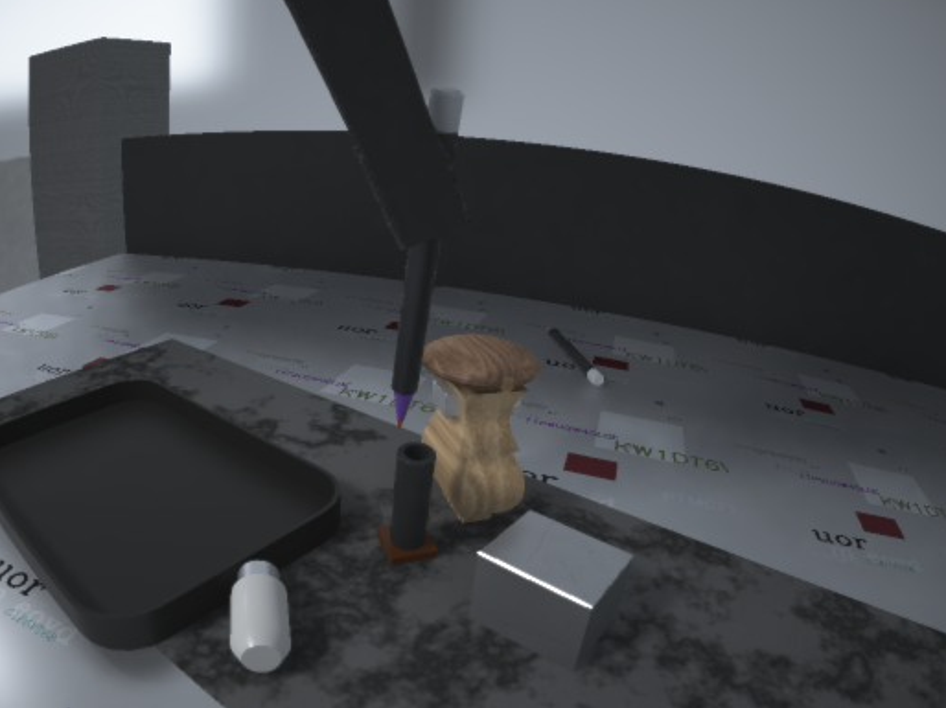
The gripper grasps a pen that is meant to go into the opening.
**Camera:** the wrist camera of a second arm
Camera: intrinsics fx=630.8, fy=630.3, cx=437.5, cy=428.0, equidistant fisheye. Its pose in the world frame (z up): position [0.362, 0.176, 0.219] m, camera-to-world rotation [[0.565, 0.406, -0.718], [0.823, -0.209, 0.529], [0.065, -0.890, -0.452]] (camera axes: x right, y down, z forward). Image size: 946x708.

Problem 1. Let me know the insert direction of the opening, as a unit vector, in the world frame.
[-0.12, 0.03, -0.99]
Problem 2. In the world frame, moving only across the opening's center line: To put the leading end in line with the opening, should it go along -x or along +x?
+x
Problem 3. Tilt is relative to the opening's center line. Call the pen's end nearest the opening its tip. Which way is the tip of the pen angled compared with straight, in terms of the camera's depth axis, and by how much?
Away from the camera, 7°
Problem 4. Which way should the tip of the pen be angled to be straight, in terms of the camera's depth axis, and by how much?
Toward the camera, 7°
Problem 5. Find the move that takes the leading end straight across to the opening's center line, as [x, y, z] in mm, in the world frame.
[6.2, 5.6, -0.6]
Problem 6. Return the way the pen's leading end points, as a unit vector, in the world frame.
[-0.23, 0.06, -0.97]
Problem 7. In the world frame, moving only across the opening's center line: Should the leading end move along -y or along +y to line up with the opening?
+y
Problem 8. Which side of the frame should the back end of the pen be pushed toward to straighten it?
Left
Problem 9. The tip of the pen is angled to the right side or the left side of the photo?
It is angled to the left side.
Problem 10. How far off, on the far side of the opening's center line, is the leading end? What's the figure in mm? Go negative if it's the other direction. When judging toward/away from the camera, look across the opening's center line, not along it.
+1.9
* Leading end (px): [399, 428]
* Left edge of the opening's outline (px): [403, 451]
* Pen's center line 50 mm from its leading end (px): [413, 323]
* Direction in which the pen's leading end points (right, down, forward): [-0.14, 0.76, 0.64]
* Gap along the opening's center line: 9.9 mm
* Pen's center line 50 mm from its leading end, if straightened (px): [409, 316]
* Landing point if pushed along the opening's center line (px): [397, 448]
